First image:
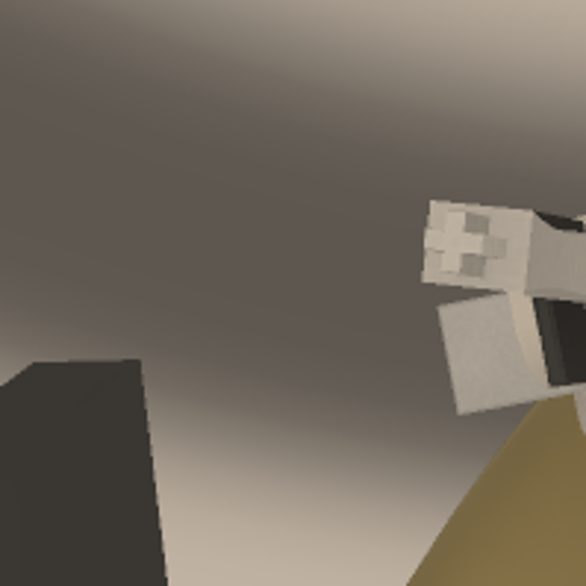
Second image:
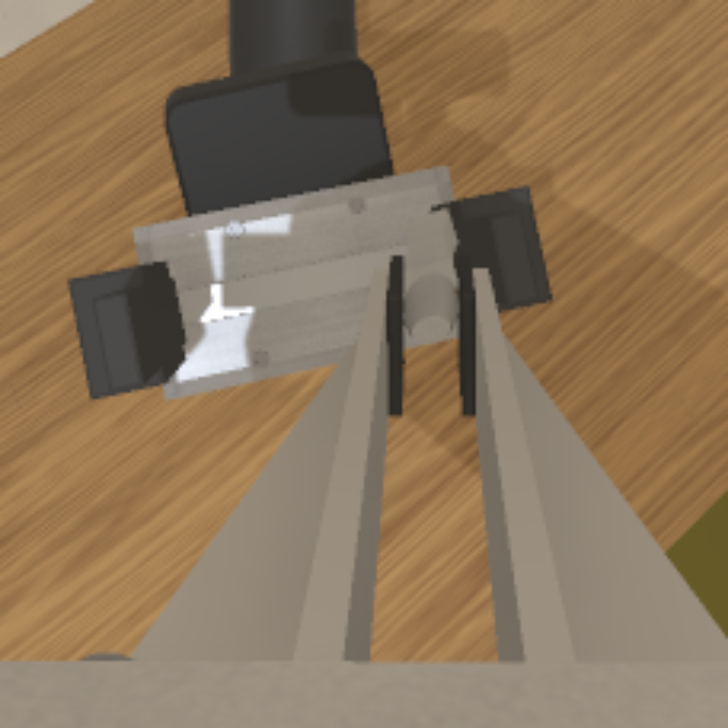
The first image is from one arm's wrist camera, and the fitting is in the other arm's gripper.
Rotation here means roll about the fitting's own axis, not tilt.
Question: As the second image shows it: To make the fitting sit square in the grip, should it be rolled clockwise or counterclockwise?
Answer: Clockwise
